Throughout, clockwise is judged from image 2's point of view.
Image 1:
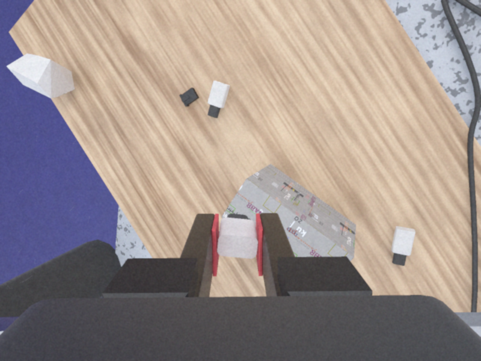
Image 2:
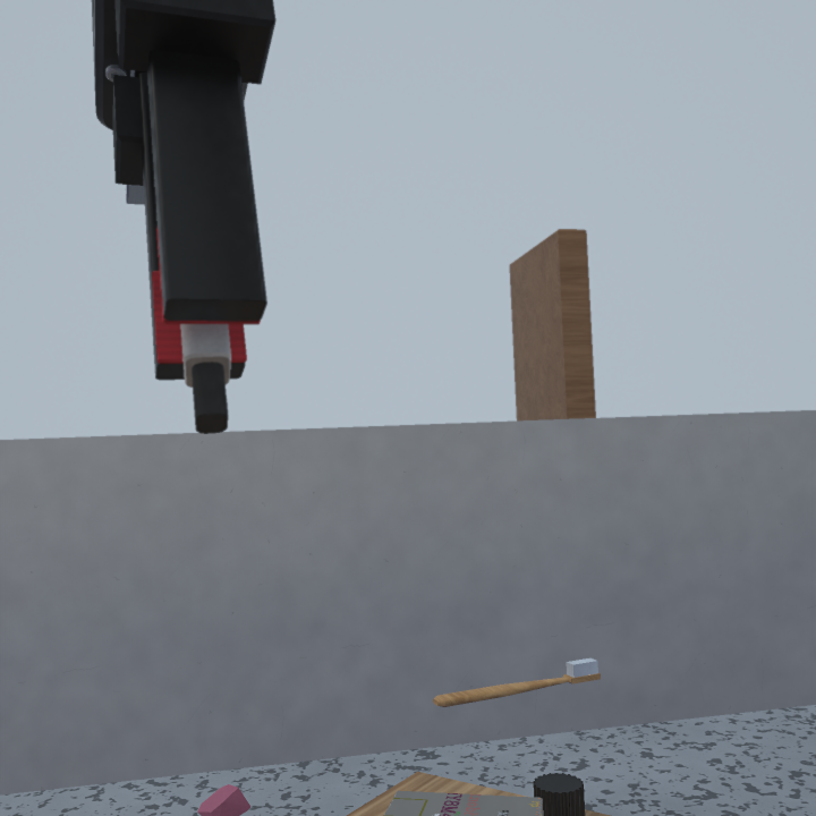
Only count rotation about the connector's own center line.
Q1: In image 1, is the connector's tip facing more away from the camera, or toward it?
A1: Away
